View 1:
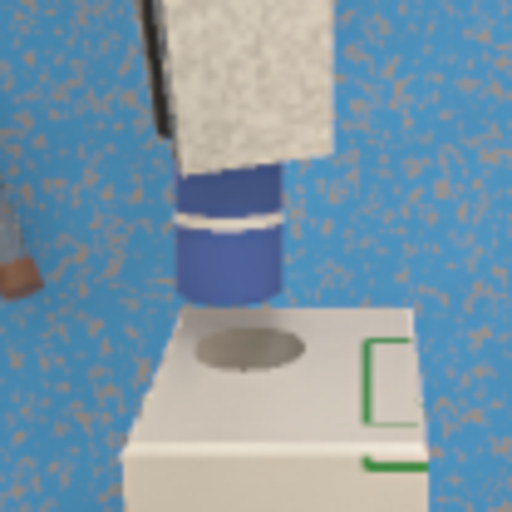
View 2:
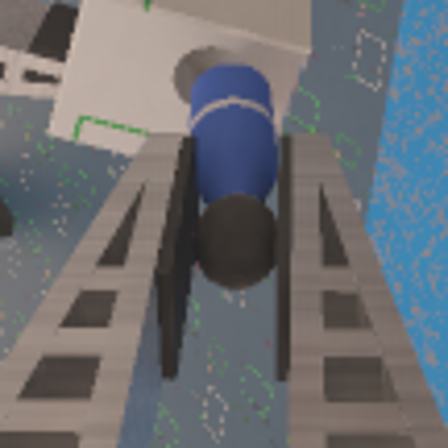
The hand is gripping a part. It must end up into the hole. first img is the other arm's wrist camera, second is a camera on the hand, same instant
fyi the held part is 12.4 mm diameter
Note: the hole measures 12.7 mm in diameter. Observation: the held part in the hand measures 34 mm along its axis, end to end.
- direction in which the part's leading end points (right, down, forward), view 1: [-0.01, 0.99, 0.17]
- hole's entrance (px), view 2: (212, 80)
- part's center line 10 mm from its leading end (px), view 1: (229, 206)
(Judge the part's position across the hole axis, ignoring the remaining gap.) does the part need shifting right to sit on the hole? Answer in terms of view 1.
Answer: yes
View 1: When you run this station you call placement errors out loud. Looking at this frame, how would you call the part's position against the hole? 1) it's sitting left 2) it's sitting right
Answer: 1
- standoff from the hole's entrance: 6 mm
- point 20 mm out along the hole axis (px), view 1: (244, 177)
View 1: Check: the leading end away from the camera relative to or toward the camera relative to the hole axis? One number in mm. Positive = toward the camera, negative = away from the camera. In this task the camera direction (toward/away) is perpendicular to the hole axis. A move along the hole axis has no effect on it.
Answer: -3
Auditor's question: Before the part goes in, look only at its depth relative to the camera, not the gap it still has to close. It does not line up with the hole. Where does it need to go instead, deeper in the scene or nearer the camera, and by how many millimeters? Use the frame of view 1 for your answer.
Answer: Nearer the camera, 3 mm
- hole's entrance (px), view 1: (249, 348)
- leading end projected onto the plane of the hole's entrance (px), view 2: (233, 72)
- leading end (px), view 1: (229, 292)
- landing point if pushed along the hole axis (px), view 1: (231, 338)
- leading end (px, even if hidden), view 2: (230, 94)
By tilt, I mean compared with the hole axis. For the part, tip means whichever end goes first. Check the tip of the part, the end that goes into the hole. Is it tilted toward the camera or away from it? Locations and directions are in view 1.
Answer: Toward the camera
